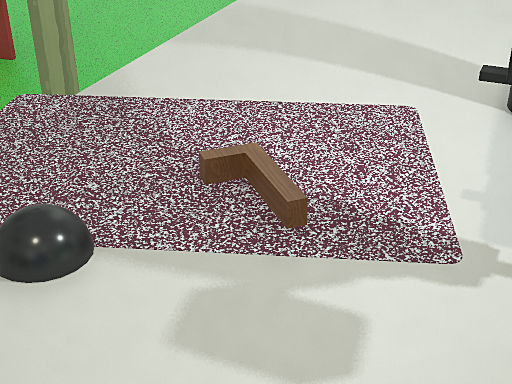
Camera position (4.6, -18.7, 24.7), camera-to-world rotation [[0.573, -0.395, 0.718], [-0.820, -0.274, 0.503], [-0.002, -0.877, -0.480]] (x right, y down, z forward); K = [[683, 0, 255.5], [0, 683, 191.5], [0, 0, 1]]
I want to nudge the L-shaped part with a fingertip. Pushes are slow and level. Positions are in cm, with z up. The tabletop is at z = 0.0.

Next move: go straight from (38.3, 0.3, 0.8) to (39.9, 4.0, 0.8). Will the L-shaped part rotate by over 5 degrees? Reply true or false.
false
